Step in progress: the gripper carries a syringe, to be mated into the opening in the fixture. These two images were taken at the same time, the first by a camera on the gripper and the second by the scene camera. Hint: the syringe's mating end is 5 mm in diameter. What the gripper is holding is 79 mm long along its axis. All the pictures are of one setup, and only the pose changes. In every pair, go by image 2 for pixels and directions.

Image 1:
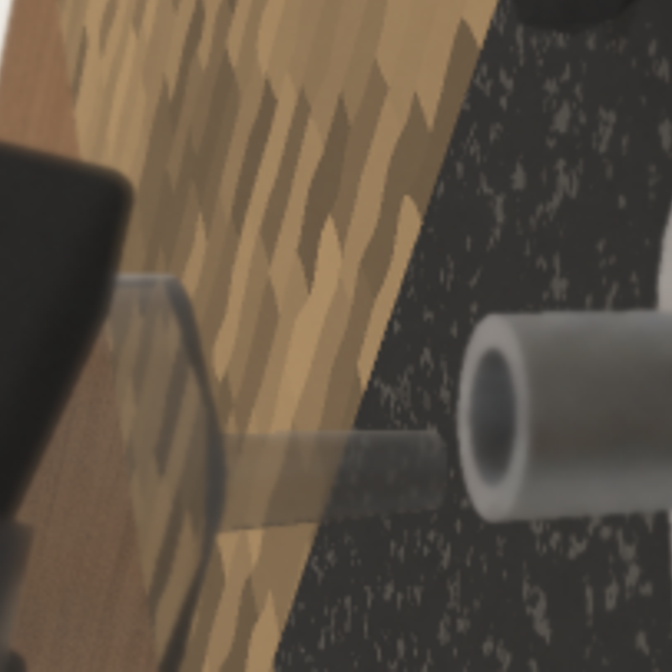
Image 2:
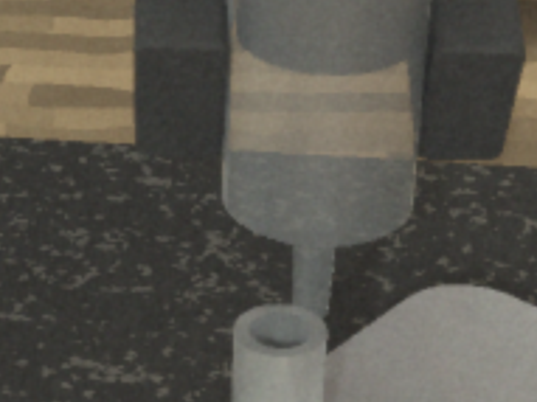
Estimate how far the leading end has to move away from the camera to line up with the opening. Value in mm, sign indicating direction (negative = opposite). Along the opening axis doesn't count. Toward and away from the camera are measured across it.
-0.6
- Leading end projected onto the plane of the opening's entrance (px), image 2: (309, 328)
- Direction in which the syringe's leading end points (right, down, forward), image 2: [-0.04, 0.87, 0.50]

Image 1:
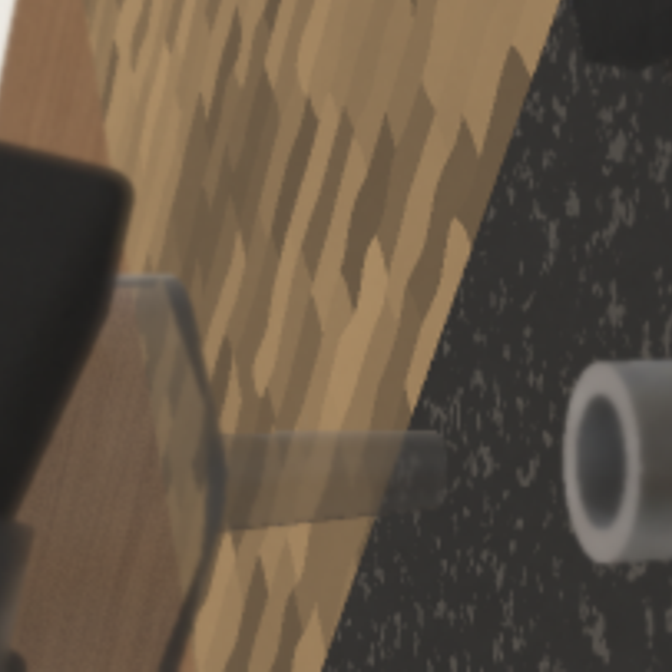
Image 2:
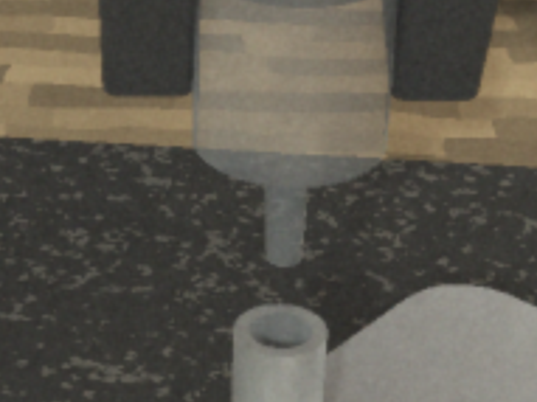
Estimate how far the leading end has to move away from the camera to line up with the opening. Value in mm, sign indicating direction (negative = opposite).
0.0
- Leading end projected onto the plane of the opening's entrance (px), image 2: (280, 330)
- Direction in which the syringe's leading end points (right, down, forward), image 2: [-0.04, 0.87, 0.50]

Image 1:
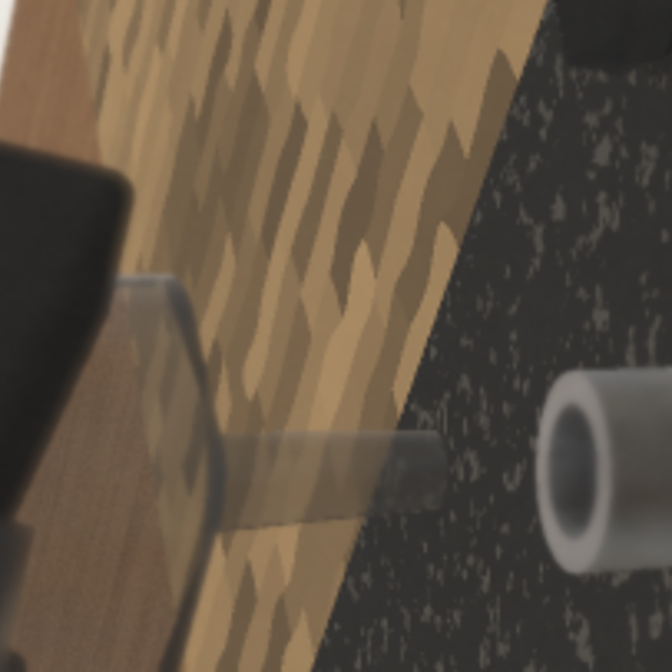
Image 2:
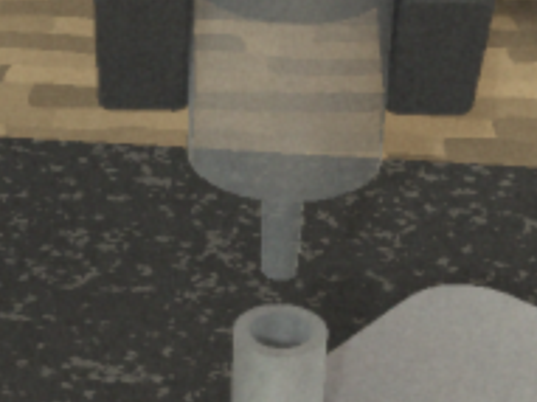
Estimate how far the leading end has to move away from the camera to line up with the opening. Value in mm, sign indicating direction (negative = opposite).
0.2
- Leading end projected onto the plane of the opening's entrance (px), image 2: (276, 330)
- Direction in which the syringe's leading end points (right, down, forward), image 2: [-0.04, 0.87, 0.50]

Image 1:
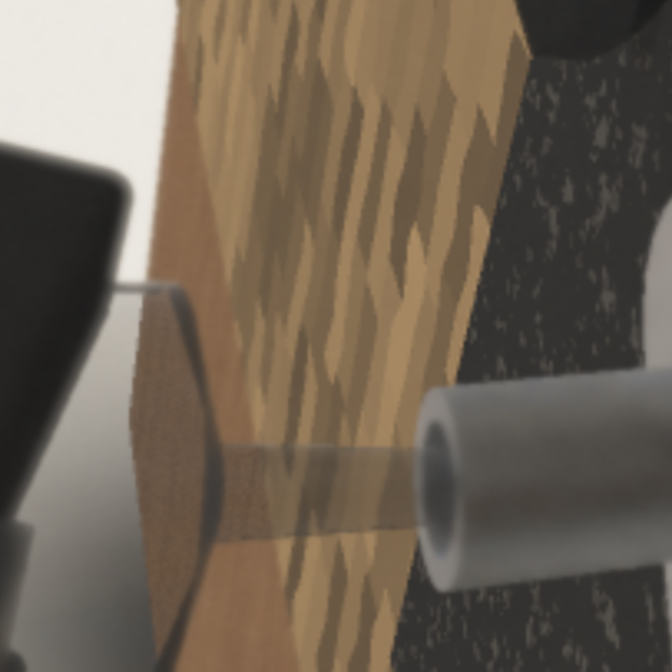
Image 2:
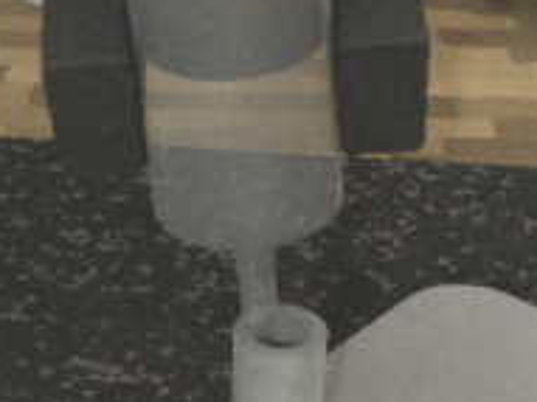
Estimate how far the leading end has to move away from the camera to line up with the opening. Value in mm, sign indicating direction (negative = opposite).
-2.1
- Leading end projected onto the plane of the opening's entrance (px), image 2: (259, 319)
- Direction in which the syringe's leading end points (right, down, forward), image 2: [0.07, 0.86, 0.50]

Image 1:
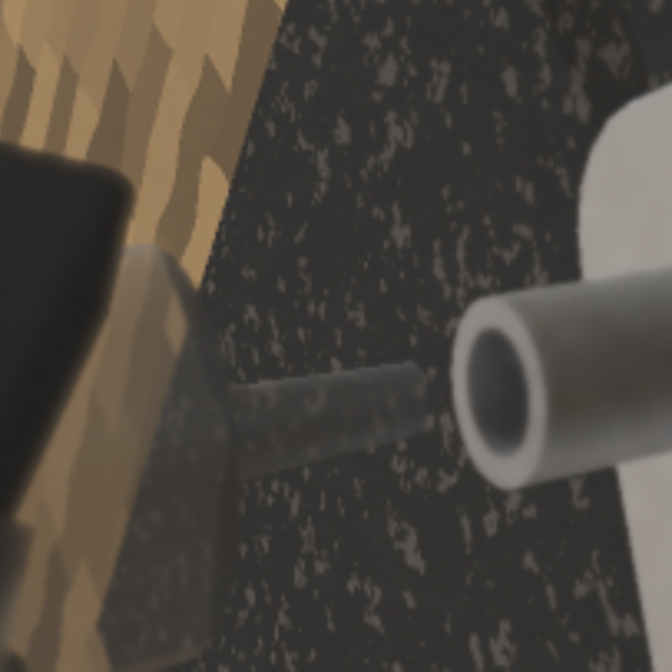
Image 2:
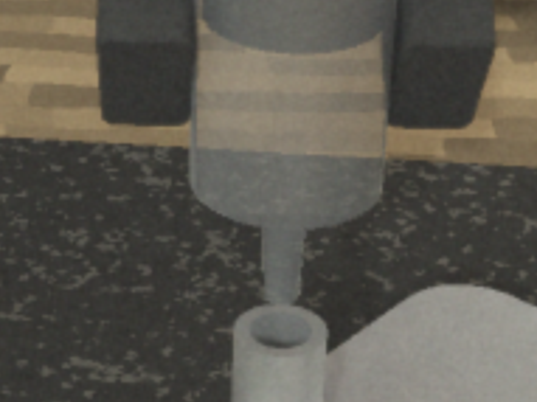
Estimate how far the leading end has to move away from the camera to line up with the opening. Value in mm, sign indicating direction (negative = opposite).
0.7
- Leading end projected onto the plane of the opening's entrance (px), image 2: (279, 333)
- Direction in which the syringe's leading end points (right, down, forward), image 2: [-0.04, 0.87, 0.50]

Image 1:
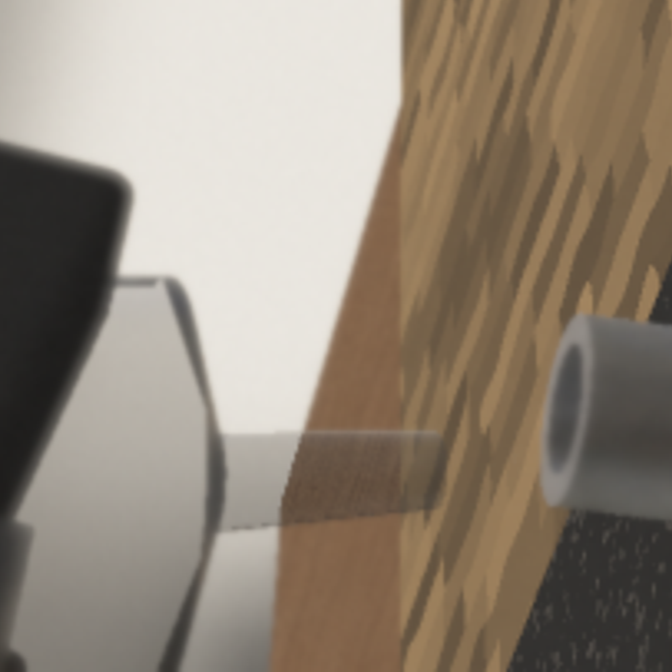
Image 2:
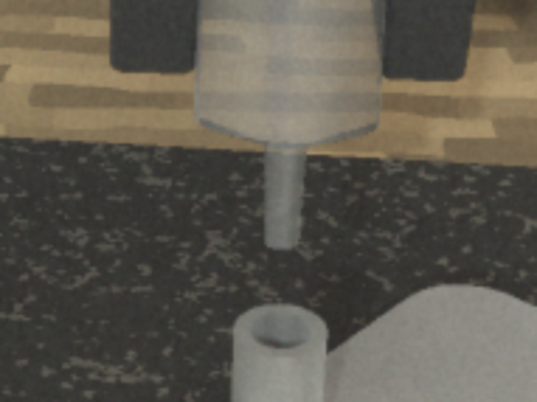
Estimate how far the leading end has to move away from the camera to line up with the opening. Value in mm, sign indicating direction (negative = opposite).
-6.4
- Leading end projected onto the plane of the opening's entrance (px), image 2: (278, 300)
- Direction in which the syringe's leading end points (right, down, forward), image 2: [-0.04, 0.96, 0.29]
